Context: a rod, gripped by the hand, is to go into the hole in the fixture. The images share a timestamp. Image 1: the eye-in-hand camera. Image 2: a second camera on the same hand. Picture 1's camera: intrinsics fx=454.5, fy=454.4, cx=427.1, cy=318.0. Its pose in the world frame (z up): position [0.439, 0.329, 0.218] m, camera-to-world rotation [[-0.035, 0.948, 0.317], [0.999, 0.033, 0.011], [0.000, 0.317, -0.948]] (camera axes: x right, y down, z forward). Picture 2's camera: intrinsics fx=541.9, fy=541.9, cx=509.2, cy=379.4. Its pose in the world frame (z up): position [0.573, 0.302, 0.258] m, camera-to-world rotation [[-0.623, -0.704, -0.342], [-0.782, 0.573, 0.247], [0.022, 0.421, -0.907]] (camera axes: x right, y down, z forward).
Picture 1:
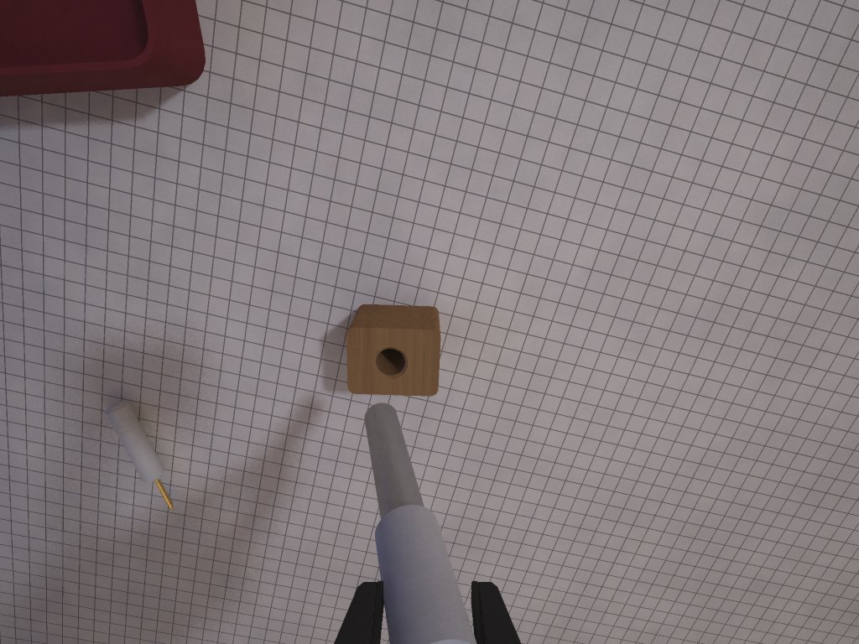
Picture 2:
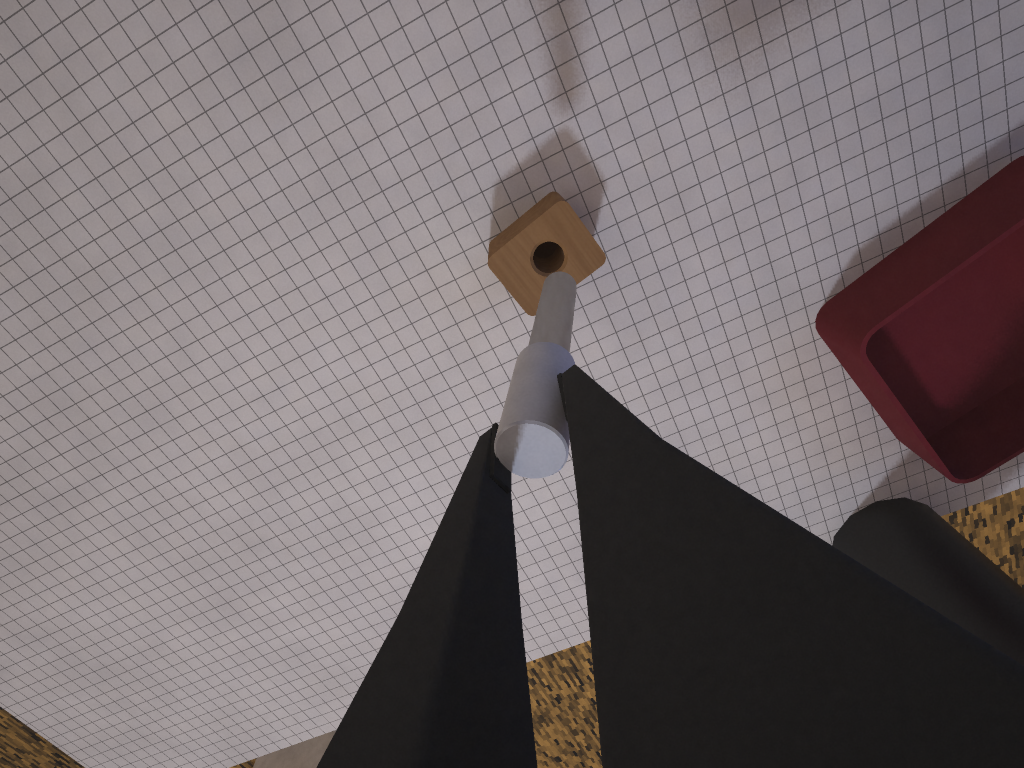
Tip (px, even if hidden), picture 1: (380, 414)
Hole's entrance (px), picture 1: (390, 363)
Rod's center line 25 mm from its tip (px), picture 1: (390, 457)
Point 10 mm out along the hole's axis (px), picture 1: (388, 373)
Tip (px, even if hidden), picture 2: (560, 285)
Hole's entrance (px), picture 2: (549, 258)
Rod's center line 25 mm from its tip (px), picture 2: (554, 318)
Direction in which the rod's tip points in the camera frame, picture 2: [0.15, -0.53, 0.83]
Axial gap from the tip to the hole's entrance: 0.044 m
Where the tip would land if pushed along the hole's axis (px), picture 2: (548, 257)
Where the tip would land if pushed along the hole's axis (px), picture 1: (390, 363)
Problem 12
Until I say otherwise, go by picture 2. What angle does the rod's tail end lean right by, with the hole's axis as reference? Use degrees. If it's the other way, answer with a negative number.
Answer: -10
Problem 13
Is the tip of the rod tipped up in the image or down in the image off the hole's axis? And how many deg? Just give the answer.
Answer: 8 degrees up
